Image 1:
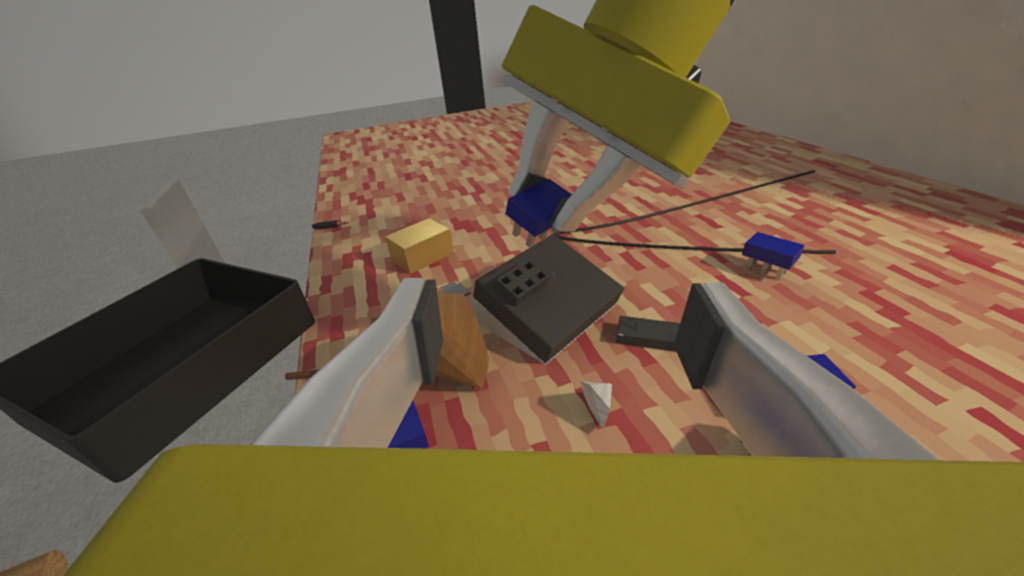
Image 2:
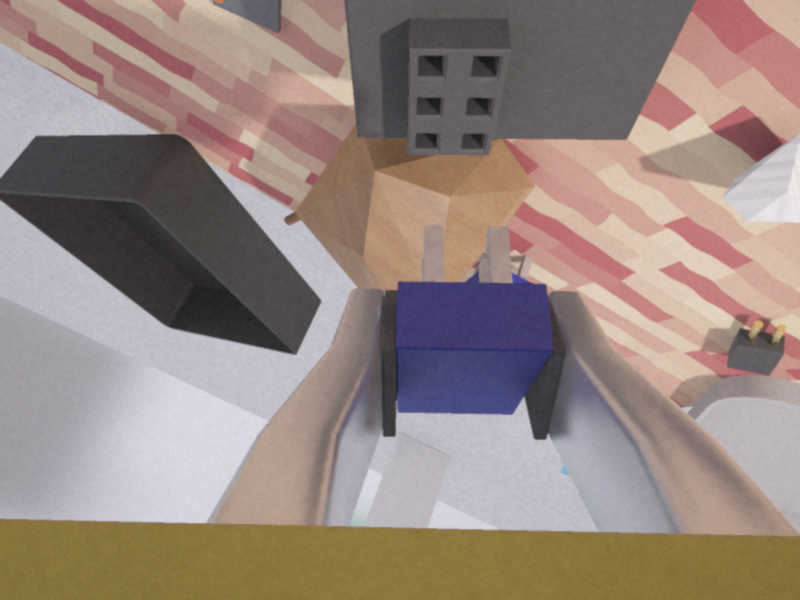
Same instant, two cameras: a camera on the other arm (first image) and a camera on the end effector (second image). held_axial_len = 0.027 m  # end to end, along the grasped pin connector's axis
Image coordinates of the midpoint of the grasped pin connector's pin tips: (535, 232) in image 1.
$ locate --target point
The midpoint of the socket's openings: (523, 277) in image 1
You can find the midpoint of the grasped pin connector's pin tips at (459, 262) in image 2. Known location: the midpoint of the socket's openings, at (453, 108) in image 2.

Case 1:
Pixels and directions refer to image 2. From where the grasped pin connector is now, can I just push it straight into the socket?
Yes. It's lined up and straight, so slide it straight in.
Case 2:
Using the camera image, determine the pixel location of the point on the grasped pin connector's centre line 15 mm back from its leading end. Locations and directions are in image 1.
(540, 214)
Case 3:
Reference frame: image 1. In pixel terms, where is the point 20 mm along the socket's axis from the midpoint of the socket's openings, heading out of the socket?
(528, 257)
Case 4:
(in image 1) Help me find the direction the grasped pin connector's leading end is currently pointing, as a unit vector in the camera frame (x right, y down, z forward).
[-0.16, 0.65, 0.74]
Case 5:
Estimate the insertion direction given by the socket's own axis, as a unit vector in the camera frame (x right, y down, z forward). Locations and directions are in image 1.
[-0.16, 0.65, 0.74]
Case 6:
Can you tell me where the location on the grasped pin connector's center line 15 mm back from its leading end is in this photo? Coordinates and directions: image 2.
(461, 329)
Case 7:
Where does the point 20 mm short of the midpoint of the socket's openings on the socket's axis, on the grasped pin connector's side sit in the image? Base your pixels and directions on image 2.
(455, 174)
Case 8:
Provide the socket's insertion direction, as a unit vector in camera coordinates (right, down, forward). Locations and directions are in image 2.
[0.02, -0.89, 0.45]
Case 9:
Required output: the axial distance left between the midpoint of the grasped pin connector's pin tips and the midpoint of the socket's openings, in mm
43 mm
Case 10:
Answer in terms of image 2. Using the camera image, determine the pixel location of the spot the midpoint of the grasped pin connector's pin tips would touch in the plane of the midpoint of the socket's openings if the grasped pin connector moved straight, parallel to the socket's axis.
(454, 109)
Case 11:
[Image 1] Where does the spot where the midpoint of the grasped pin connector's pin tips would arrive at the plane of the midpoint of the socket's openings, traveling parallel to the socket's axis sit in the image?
(523, 277)
